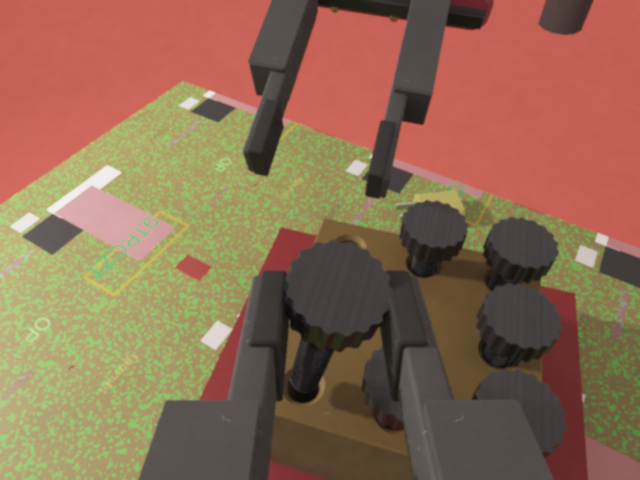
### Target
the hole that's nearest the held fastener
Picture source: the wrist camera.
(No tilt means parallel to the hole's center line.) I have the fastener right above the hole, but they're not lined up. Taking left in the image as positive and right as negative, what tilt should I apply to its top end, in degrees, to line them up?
8°

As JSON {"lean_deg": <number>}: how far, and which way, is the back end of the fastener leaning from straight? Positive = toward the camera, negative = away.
{"lean_deg": 6}

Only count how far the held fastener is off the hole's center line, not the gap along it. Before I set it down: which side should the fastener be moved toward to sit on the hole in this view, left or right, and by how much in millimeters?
Left, 0.8 millimeters

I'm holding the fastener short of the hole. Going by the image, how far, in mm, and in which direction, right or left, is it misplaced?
0.8 mm, right

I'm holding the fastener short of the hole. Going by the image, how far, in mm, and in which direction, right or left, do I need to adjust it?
0.8 mm, left
